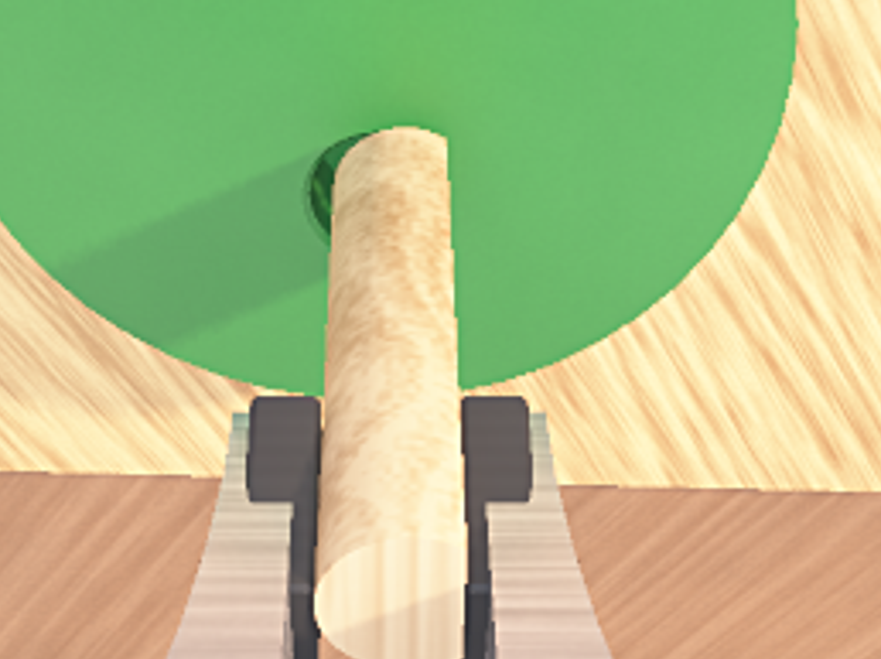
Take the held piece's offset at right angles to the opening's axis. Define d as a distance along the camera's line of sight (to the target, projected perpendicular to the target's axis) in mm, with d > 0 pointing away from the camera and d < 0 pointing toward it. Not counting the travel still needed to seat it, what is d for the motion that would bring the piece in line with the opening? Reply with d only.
2.7

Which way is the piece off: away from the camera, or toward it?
toward

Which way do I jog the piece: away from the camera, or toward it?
away

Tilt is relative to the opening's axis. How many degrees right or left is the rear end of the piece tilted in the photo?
2.0° right.

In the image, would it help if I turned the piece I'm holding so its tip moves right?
Yes

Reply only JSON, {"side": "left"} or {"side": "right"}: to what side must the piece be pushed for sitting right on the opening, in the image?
{"side": "left"}
